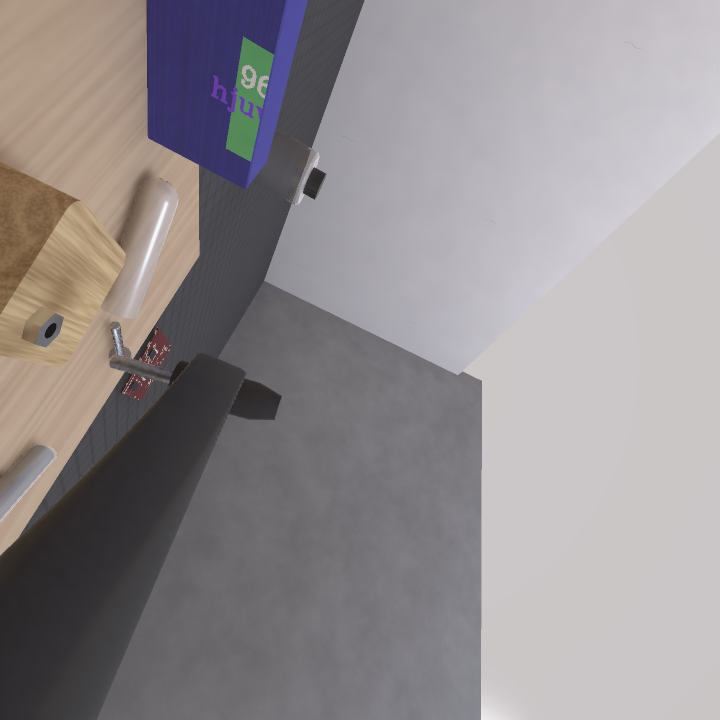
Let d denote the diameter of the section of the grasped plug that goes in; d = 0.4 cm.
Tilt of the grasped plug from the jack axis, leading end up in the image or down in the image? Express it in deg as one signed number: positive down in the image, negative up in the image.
7

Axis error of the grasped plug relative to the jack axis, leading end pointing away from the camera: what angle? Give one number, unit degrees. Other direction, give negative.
6

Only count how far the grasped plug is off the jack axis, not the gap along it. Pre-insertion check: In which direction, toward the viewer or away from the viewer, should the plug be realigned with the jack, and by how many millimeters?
Away from the viewer, 1 mm

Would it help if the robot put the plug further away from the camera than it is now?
Yes

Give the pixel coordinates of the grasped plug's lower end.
[111, 360]

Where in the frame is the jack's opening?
[50, 330]

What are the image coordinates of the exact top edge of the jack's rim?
[55, 323]

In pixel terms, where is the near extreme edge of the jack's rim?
[46, 328]

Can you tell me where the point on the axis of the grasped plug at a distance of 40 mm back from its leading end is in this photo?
[253, 400]

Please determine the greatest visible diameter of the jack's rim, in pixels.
18 px

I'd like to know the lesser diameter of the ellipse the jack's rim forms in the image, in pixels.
8 px

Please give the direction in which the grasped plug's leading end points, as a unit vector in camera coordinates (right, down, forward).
[-0.95, -0.29, -0.11]

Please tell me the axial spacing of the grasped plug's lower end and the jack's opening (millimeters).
18 mm

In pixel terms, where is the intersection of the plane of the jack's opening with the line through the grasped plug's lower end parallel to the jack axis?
[46, 332]

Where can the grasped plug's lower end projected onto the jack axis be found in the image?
[115, 357]

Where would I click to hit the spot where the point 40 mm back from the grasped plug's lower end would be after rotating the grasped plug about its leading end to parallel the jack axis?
[247, 417]
